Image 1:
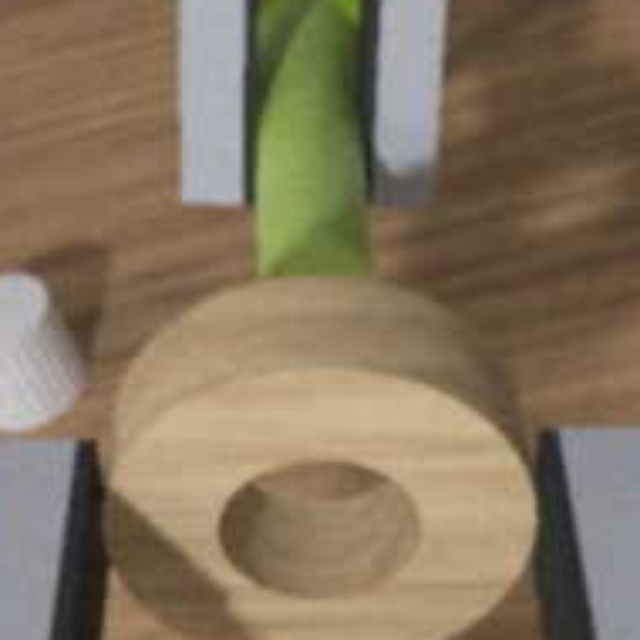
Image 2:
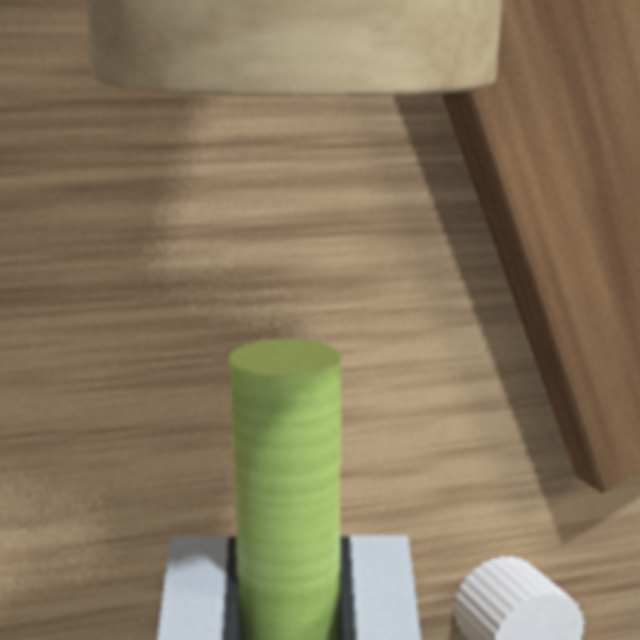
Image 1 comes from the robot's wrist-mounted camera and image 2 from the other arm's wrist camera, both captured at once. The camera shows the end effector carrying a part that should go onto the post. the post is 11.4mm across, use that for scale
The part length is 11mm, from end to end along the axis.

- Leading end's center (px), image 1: [317, 435]
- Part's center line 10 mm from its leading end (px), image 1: [319, 523]
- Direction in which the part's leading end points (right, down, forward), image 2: [-0.01, 0.89, 0.46]
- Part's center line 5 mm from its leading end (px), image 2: [294, 13]

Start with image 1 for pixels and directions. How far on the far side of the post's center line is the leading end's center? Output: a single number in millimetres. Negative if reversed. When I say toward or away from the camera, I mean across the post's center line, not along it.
-6

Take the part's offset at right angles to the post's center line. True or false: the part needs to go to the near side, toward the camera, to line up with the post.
False

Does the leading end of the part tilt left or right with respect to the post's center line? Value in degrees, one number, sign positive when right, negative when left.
1
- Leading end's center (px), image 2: [293, 79]
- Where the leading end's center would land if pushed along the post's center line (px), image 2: [296, 374]
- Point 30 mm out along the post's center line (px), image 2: [280, 28]
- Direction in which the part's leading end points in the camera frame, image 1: [-0.01, -0.69, 0.73]
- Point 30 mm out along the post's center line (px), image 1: [330, 515]
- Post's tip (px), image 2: [285, 356]
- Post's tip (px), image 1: [317, 294]
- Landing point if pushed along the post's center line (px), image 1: [308, 247]

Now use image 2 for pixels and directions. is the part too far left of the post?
no

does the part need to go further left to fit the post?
yes
